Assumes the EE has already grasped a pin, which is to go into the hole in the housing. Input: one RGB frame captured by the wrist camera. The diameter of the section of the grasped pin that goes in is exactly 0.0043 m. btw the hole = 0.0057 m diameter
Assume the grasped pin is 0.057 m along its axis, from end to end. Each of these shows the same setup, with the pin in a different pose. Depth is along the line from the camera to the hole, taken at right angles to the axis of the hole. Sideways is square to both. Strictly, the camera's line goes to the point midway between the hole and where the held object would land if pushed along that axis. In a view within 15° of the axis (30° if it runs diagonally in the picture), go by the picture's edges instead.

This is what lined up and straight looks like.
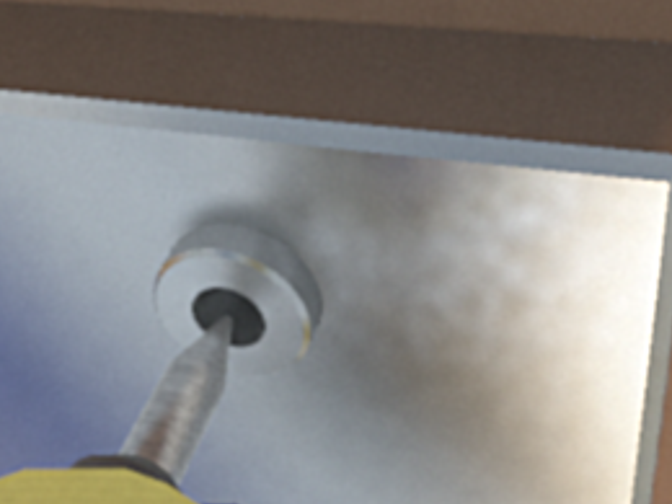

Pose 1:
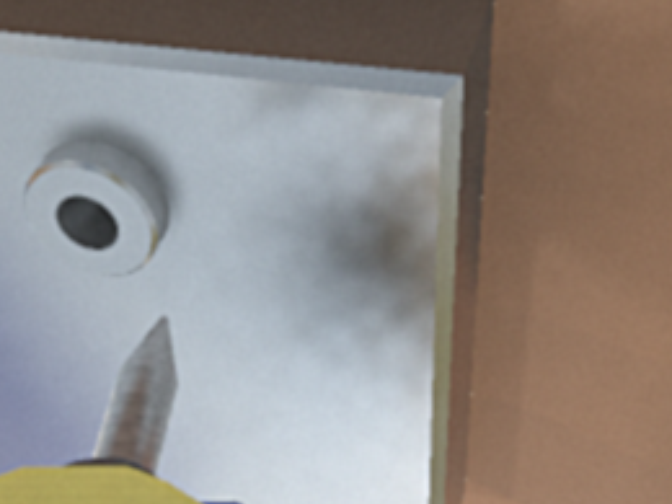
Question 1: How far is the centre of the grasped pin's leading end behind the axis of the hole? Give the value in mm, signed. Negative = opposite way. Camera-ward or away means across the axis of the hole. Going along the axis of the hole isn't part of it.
-5.6
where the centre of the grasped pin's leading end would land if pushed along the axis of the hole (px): (207, 237)

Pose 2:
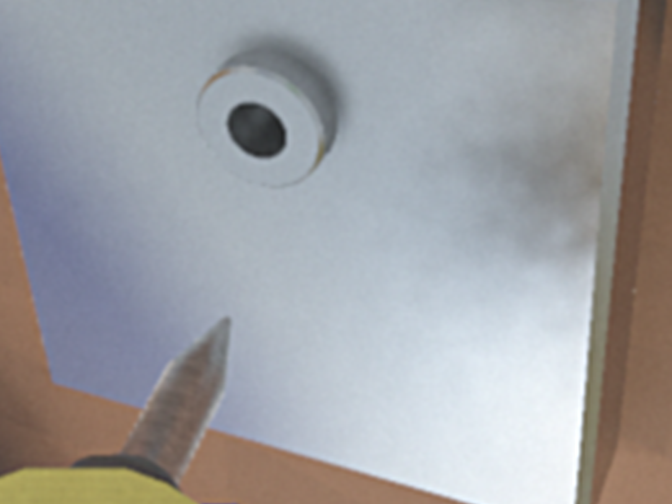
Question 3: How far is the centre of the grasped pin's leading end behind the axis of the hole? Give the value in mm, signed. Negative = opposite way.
-3.4
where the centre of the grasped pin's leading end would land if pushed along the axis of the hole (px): (343, 156)

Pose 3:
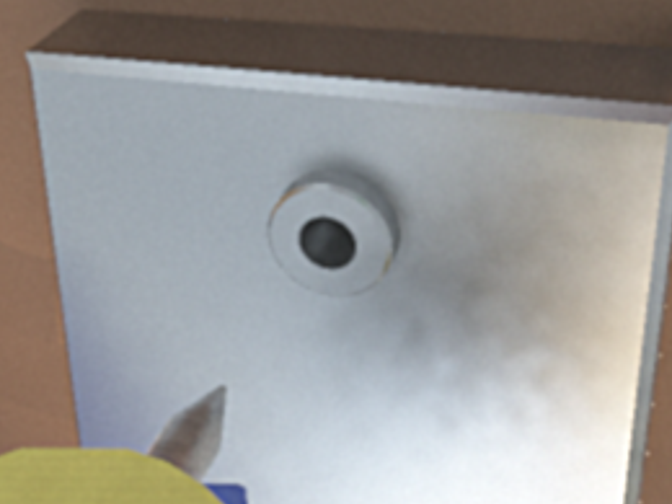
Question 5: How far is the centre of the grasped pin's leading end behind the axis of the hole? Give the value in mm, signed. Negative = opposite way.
-3.2
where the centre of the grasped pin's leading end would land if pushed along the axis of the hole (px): (334, 213)

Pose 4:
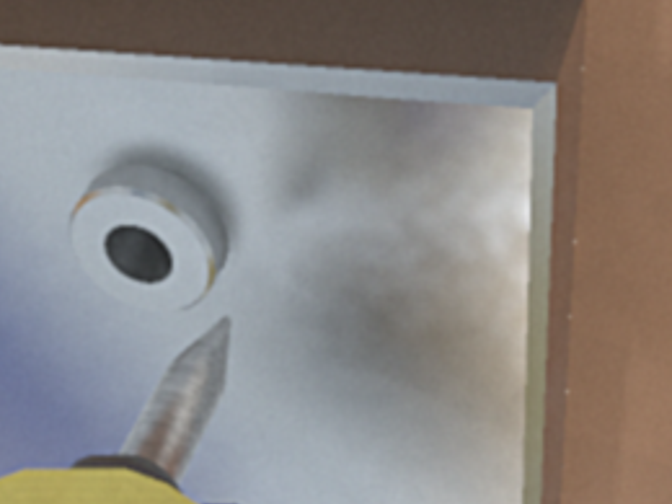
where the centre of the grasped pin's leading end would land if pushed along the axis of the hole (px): (242, 290)
